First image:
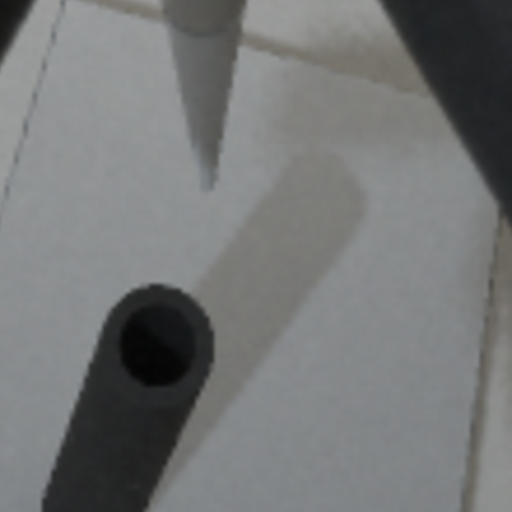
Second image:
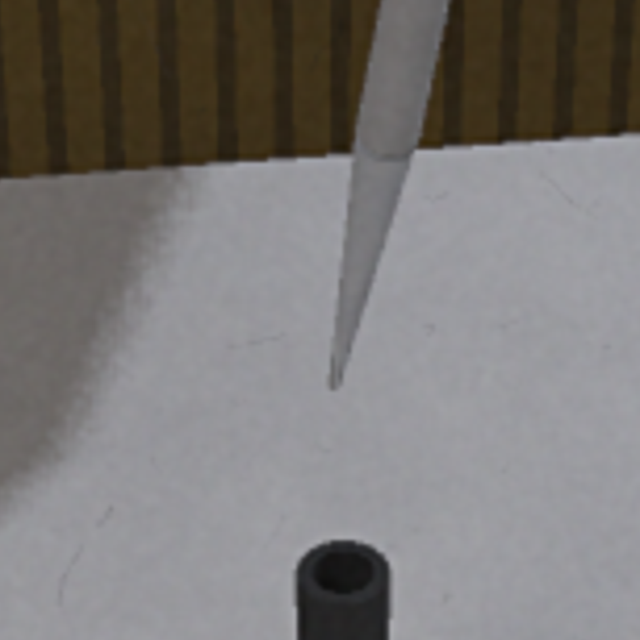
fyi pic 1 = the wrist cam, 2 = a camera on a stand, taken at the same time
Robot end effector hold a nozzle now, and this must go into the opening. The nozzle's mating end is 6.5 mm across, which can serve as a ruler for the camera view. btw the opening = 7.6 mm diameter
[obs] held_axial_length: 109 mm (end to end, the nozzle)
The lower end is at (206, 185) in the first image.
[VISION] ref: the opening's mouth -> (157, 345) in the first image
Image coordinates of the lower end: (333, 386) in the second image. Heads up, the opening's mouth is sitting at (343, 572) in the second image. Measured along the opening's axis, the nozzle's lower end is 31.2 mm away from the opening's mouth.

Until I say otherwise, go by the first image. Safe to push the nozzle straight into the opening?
No. Tilt the nozzle's top 9° to the right and 4° further from the camera, pivoting on its lower end. Move the nozzle 1.3 mm to the right and 2.6 mm nearer to the camera. Then slide it straight in.
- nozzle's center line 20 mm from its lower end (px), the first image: (205, 88)
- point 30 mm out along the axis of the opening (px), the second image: (343, 379)
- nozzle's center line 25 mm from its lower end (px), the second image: (368, 222)
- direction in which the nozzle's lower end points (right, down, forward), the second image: [-0.16, 0.72, 0.67]
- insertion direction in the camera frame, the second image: [-0.01, 0.78, 0.63]
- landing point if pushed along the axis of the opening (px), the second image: (334, 587)
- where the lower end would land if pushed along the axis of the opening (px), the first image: (156, 313)
